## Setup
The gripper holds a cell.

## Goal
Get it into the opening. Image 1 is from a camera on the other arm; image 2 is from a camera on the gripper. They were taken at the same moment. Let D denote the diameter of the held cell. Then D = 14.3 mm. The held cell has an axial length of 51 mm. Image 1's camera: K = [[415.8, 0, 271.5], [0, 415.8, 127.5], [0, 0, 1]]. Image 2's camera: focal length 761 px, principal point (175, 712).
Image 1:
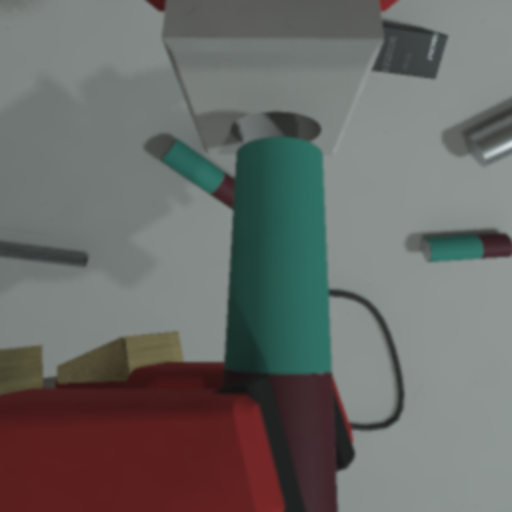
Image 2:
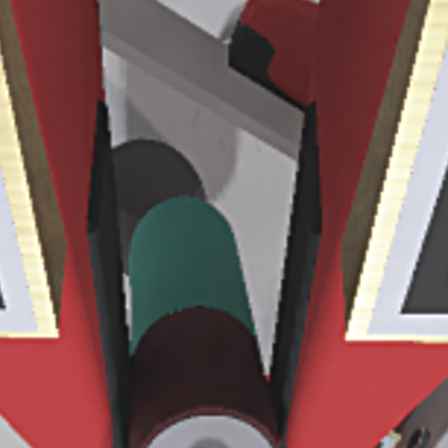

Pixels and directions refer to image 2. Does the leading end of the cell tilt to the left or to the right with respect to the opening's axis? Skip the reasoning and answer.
Left
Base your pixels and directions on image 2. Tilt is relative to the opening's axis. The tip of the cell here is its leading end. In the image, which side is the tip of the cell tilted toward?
Left
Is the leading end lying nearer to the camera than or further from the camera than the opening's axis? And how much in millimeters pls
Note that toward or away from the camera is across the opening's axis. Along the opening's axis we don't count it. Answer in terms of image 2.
Further, 2.6 mm
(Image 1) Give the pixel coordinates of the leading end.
(279, 153)
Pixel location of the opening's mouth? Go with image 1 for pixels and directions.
(275, 131)
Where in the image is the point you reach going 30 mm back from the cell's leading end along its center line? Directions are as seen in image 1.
(277, 361)
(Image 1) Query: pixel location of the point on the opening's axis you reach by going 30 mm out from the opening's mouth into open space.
(276, 308)
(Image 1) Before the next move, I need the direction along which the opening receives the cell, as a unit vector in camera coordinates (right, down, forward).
[0.00, -0.91, 0.41]
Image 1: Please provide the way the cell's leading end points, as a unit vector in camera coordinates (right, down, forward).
[0.02, -0.89, 0.45]
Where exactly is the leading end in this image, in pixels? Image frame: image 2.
(183, 257)
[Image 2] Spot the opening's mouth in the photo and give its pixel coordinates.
(145, 213)
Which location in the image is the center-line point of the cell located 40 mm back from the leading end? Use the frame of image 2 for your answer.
(201, 420)
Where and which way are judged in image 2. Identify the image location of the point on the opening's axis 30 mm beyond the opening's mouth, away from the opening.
(136, 314)
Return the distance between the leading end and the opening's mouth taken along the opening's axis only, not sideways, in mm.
6.5 mm
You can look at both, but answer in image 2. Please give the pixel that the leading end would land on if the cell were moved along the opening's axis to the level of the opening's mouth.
(183, 238)
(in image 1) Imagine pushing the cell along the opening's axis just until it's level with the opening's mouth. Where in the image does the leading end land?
(279, 117)
